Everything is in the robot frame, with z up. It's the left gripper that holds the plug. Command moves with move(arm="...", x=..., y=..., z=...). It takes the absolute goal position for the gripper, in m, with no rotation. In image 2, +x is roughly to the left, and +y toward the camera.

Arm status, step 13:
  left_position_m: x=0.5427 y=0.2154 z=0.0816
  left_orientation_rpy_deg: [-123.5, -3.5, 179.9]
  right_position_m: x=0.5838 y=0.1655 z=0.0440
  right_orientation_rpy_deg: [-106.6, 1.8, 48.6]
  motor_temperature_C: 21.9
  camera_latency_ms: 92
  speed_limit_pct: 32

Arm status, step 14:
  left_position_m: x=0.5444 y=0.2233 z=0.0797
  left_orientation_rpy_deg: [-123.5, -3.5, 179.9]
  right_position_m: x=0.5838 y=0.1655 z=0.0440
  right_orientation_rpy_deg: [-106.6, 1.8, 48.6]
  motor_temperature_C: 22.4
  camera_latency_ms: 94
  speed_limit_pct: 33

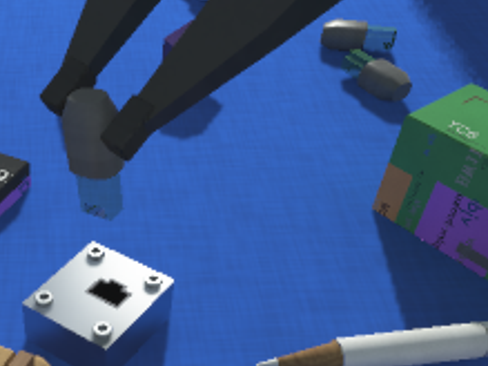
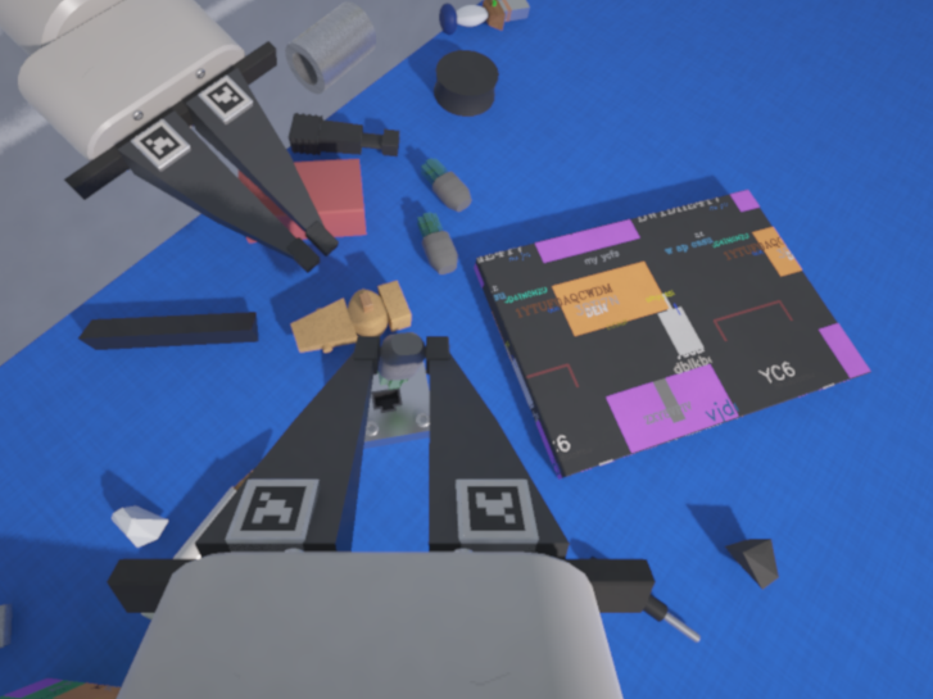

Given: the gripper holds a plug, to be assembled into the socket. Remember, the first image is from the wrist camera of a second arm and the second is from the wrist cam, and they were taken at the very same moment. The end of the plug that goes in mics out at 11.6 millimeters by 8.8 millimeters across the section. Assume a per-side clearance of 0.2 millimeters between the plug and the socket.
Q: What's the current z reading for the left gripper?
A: 0.0797 m

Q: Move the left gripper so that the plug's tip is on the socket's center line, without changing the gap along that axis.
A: move(arm="left", x=0.5474, y=0.2240, z=0.0797)

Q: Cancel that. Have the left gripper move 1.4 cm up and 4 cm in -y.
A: move(arm="left", x=0.5444, y=0.1833, z=0.0937)

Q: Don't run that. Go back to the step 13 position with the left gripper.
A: move(arm="left", x=0.5427, y=0.2154, z=0.0816)
